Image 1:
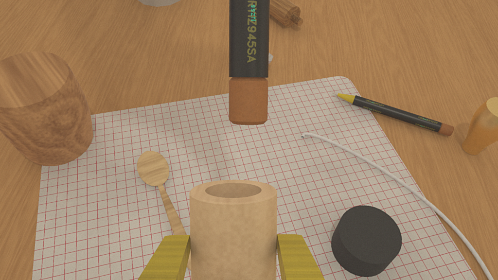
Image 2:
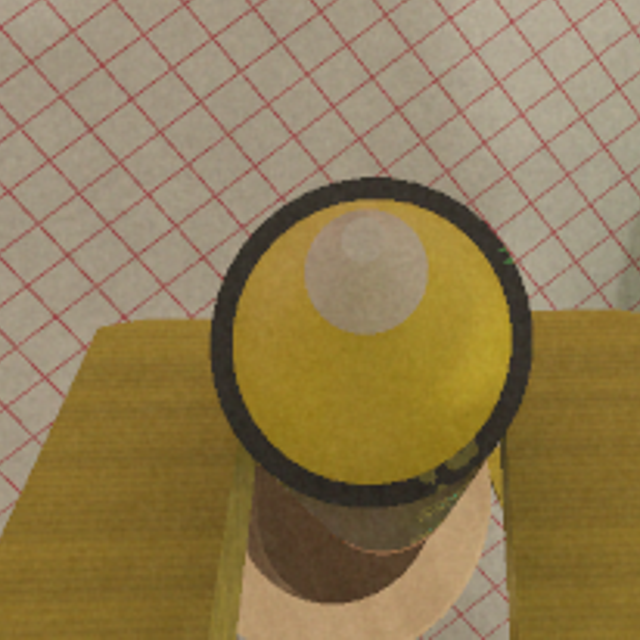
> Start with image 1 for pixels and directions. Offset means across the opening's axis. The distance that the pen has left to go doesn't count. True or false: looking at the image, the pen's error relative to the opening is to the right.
True
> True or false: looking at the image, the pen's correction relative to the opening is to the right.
False
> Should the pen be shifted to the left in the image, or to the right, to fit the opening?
It should be shifted to the left.
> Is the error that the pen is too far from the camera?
No
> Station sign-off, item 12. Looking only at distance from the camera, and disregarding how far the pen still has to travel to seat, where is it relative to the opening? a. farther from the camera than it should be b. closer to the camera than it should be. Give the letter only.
b
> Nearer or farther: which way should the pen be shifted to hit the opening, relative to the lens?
Farther
